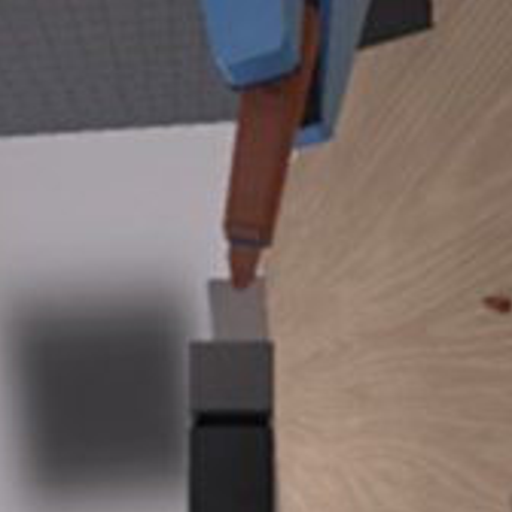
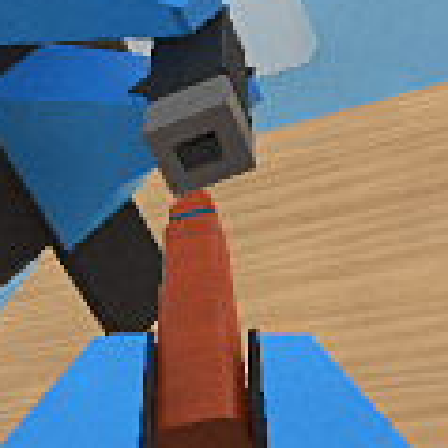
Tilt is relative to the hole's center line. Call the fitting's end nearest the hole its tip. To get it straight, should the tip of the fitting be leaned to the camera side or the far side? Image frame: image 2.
Lean it 10° to the far side.

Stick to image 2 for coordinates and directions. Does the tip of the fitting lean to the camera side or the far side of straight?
It leans to the camera side, by 10°.

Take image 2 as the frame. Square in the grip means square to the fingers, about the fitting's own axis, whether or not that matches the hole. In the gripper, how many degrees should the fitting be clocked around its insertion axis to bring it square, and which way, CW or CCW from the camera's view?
18° CW

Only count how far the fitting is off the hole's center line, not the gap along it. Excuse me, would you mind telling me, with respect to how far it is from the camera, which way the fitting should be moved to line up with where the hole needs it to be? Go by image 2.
Nearer the camera

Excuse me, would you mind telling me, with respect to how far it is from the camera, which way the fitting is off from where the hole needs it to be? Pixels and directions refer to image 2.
Too far from the camera

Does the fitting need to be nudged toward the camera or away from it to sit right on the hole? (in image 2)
Toward it

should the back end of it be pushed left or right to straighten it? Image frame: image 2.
left

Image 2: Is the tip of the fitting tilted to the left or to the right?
The tip is tilted to the left.

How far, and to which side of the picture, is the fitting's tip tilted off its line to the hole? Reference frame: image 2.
2° to the left
